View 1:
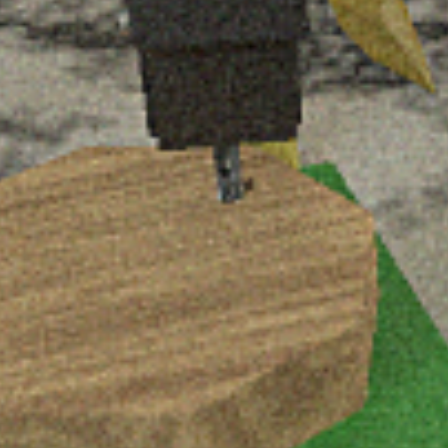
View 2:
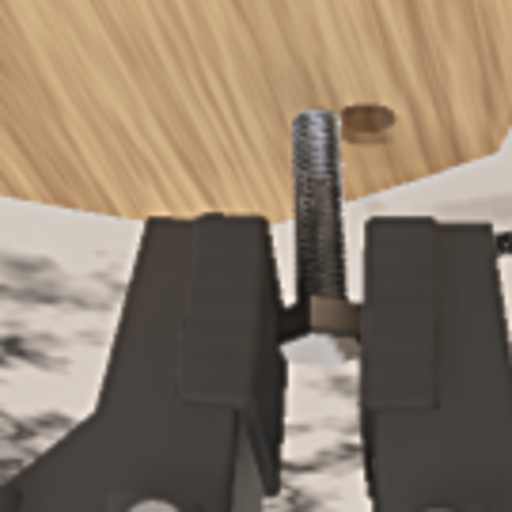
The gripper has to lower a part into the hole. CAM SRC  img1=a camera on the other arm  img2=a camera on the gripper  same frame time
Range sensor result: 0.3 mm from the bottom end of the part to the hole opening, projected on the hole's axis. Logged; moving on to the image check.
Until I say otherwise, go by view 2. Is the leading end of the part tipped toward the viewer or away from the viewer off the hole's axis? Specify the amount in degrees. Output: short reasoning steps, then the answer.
Leading end at (316, 120)
20 mm back along its center line: (321, 297)
If it were straight, that would be at (305, 295)
The difference has a component of 1.3 px away from the viewer
At about 4.82 px/mm, that's 1.3 / 4.82 = 0.3 mm
Its rear end leans asin(0.3 / 20) = 1° that way, so its leading end points toward the viewer
Answer: Toward, 1°
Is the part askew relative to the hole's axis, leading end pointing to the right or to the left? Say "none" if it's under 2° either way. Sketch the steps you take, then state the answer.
Leading end at (316, 120)
20 mm back along its center line: (321, 297)
If it were straight, that would be at (305, 295)
The difference has a component of 15.6 px to the right
At about 11.04 px/mm, that's 15.6 / 11.04 = 1.4 mm
Its rear end leans asin(1.4 / 20) = 4° that way, so its leading end points to the left
Answer: Left
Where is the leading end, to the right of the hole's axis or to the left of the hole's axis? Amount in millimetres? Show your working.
Leading end at (316, 120), hole at (367, 125)
Gap along the axis ≈ 0.3 mm
Pushed straight in, it lands at (316, 118)
Its miss has a component of 50.4 px to the left
Scale that way ≈ 10.02 px/mm
Offset = 50.4 / 10.02 = 5.0 mm
Answer: Left, 5.0 mm
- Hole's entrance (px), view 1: (235, 184)
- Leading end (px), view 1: (230, 197)
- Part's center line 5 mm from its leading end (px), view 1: (228, 173)
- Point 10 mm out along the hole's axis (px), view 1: (230, 138)
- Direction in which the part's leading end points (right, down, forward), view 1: [-0.01, 0.86, 0.51]
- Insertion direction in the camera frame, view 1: [-0.01, 0.82, 0.57]
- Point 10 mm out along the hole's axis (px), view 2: (364, 208)
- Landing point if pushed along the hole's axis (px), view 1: (231, 199)
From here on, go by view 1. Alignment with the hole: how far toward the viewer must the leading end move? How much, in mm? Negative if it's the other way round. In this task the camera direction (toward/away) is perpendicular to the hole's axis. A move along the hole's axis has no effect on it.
-5.0
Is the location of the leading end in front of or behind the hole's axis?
In front
